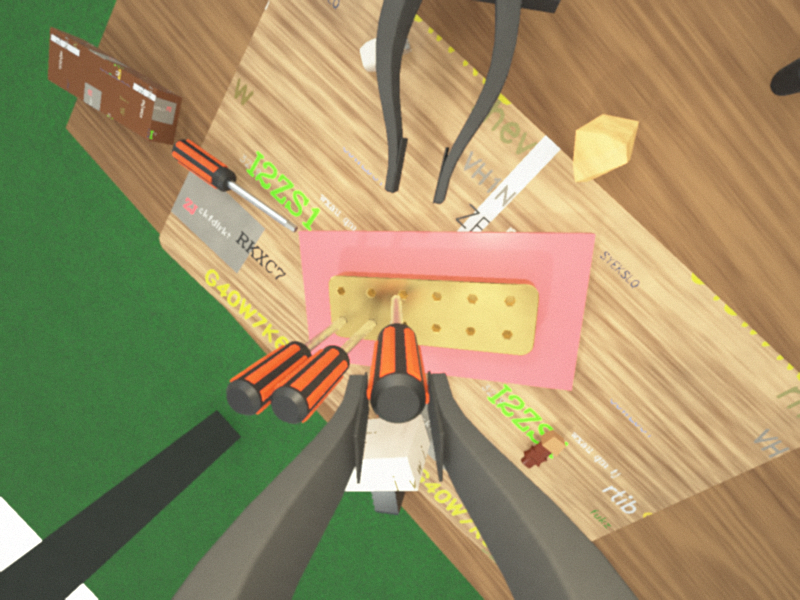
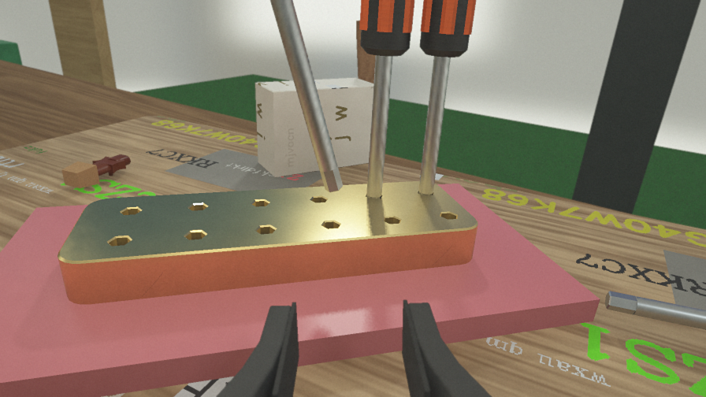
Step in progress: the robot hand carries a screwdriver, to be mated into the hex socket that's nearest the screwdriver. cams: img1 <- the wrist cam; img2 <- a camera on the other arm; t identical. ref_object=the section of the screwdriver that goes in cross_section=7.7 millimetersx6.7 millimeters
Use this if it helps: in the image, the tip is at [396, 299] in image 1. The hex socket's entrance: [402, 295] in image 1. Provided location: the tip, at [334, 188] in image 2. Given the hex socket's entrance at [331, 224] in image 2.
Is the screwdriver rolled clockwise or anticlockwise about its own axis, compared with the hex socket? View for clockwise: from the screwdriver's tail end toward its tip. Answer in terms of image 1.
clockwise
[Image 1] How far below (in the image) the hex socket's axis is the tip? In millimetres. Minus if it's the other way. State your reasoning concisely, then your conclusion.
Tip at [396, 299], hex socket at [402, 295]
Gap along the axis ≈ 17.5 mm
Pushed straight in, it lands at [402, 293]
Its miss has a component of 1.5 px toward the top of the picture
Scale that way ≈ 1.16 px/mm
Offset = 1.5 / 1.16 = 1.3 mm
Answer: -1.3
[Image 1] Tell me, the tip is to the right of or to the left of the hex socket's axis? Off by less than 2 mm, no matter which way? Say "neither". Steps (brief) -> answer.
Tip at [396, 299], hex socket at [402, 295]
Gap along the axis ≈ 17.5 mm
Pushed straight in, it lands at [402, 293]
Its miss has a component of 0.7 px to the left
Scale that way ≈ 1.16 px/mm
Offset = 0.7 / 1.16 = 0.6 mm
Answer: neither
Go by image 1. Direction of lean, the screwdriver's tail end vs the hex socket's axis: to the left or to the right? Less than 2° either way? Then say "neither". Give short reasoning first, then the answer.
Tip at [396, 299]
50 mm back along its center line: [396, 321]
If it were straight, that would be at [374, 320]
The difference has a component of 21.2 px to the right
At about 1.5 px/mm, that's 21.2 / 1.5 = 14.1 mm
Its tail end leans asin(14.1 / 50) = 16° that way, so its tip points to the left
Answer: right
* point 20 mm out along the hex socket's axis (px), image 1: [396, 301]
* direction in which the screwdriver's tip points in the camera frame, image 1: [-0.02, -0.29, 0.96]
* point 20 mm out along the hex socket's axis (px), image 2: [332, 182]
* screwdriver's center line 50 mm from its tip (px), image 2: [301, 71]
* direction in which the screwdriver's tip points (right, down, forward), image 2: [0.23, 0.86, 0.45]
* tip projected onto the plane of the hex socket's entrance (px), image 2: [333, 225]
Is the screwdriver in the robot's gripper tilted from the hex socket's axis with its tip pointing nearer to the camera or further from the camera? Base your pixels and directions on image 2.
further
